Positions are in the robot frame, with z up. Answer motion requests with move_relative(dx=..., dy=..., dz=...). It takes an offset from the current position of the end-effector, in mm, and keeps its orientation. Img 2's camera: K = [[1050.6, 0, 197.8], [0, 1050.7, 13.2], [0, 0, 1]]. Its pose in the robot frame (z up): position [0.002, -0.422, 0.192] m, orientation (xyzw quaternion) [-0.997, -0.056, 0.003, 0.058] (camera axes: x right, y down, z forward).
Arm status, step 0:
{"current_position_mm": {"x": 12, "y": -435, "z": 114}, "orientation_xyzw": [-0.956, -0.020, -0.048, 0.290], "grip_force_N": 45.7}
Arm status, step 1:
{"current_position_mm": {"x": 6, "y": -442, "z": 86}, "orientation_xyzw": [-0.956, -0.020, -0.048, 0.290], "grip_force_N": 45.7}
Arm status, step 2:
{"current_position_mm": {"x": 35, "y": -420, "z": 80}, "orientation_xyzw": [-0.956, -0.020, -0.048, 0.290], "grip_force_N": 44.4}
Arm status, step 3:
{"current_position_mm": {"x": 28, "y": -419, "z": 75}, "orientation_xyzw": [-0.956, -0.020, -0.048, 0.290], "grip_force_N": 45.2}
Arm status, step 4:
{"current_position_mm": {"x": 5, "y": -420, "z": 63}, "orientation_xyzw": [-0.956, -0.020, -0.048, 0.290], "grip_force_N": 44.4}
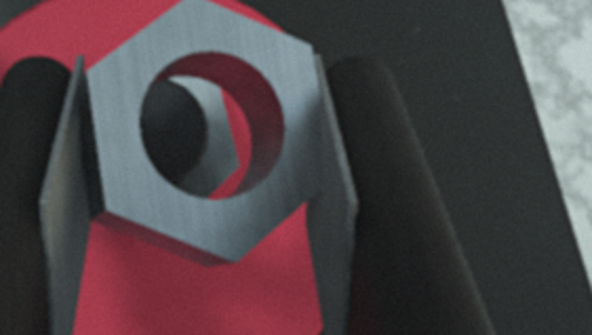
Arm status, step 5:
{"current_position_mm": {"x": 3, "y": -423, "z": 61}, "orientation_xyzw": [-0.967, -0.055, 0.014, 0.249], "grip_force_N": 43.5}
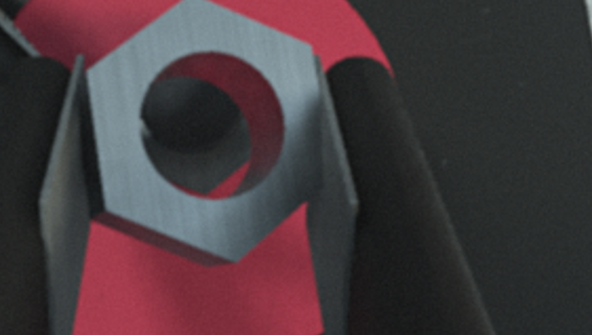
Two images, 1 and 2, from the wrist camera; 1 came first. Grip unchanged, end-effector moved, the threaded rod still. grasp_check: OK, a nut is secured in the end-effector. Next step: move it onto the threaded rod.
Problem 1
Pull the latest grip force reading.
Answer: 43.5 N

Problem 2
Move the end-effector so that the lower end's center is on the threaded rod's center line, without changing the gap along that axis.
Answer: move_relative(dx=0, dy=6, dz=0)
